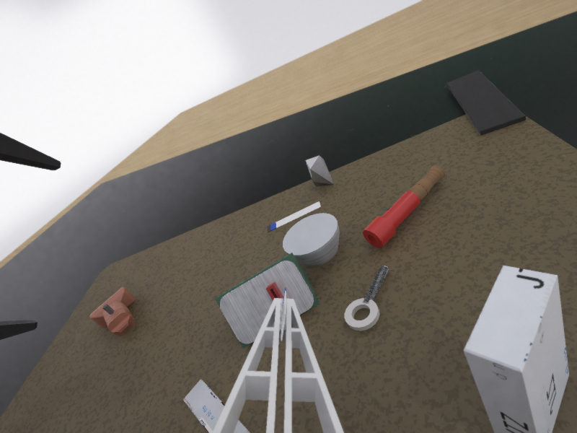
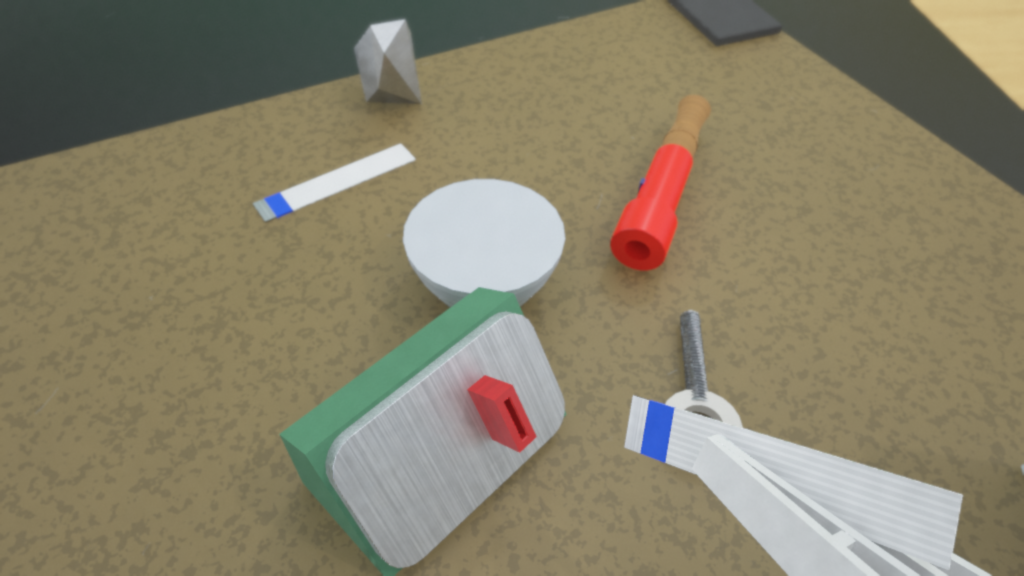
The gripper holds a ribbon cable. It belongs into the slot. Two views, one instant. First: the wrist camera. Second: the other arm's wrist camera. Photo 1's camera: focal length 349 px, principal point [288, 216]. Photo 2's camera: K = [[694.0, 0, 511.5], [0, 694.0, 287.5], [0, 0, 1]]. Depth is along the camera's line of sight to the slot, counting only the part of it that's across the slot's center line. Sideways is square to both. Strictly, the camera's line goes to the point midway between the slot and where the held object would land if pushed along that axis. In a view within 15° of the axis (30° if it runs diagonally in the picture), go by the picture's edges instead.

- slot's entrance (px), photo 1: [275, 297]
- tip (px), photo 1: [284, 296]
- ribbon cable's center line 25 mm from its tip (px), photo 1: [283, 307]
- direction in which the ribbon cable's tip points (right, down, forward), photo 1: [-0.01, 0.01, 1.00]
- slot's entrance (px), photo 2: [516, 419]
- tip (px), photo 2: [630, 421]
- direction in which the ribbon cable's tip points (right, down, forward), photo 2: [-0.66, -0.12, 0.74]
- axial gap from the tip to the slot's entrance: 27.5 mm
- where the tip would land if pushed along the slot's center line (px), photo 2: [542, 390]
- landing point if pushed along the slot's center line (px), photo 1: [286, 288]

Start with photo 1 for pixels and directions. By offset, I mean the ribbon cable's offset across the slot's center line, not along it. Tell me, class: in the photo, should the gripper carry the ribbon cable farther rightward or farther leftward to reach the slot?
It should carry it farther leftward.

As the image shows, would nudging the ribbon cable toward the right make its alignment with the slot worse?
Yes

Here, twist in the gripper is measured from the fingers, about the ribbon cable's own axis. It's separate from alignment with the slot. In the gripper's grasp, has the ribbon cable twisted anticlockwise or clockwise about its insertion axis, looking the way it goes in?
Clockwise

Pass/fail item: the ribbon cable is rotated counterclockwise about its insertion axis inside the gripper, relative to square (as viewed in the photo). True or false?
False

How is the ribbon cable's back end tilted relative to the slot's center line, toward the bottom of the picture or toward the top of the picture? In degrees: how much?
1° down

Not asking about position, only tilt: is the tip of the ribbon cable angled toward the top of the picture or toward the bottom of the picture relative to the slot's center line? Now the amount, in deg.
1° up

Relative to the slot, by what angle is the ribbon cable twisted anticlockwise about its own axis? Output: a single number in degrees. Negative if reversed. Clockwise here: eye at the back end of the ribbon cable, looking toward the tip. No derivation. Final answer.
-39

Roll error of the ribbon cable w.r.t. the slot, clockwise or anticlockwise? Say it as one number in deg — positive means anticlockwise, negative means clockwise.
-39

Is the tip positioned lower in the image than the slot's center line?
no
